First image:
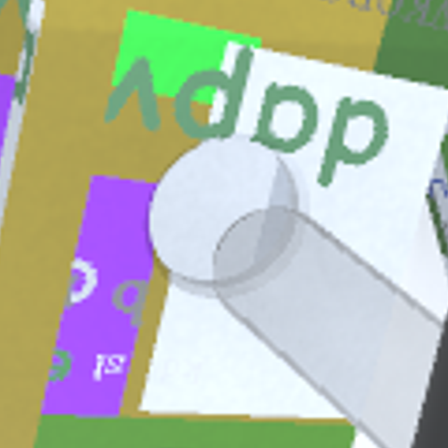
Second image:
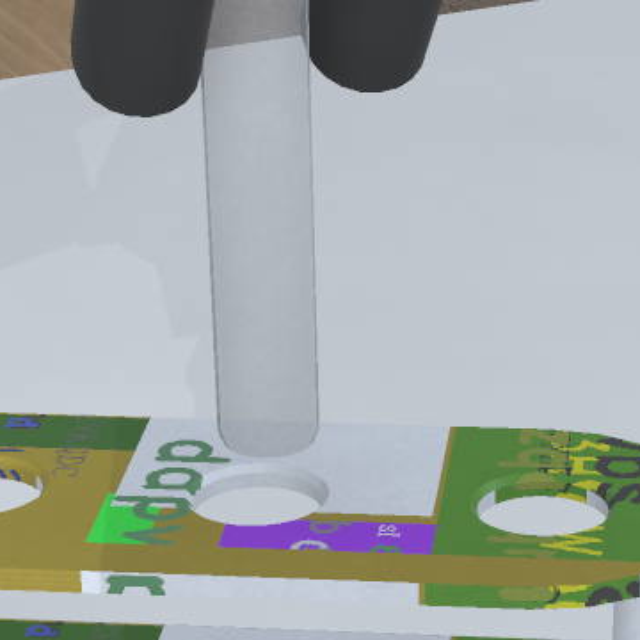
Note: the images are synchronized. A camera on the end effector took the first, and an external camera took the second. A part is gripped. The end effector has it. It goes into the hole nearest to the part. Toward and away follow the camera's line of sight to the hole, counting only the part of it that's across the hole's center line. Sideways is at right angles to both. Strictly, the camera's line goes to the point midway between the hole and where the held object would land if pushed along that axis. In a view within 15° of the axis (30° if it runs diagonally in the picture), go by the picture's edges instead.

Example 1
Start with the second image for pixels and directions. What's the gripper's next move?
Move the part 1.2 mm to the left. Then slide it straight in.

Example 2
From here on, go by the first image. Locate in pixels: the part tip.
(265, 260)

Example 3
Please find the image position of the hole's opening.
(230, 218)

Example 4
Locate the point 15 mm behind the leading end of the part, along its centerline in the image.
(378, 355)

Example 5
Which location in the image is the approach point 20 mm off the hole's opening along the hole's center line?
(376, 340)

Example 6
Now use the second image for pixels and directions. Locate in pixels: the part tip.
(268, 438)

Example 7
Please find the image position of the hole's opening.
(256, 493)

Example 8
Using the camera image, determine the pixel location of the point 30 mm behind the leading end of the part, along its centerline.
(255, 78)

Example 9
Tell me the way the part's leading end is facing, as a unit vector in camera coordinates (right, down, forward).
[0.01, 0.87, 0.49]

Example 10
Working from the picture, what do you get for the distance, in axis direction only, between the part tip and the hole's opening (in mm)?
4.8 mm

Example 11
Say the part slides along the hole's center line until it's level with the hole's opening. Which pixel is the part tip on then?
(271, 491)

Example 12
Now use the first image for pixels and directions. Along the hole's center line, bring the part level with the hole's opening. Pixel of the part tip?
(233, 233)
